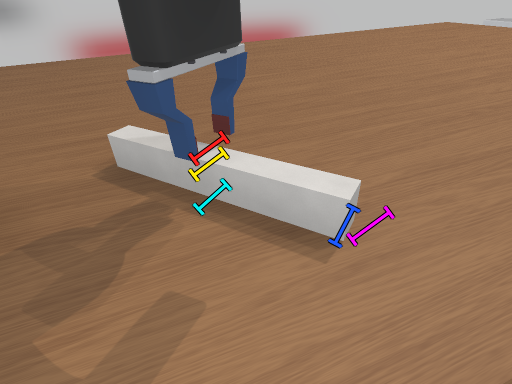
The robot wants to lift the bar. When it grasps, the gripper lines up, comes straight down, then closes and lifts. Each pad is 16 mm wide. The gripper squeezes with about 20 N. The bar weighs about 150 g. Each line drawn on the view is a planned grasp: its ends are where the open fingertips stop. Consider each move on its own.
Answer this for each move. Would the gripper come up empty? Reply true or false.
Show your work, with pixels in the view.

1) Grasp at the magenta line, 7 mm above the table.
Open fingertips: (351, 239) and (389, 212)
Way in: clear.
The fingers overlap it by 25 mm from their tips.
They only catch its edge, so the first finger pushes it aside.
Answer: true

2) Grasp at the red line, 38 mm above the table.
Open fingertips: (193, 159) and (224, 137)
Way in: clear.
Between the pads: nothing. They close 6 mm short of it.
Answer: true
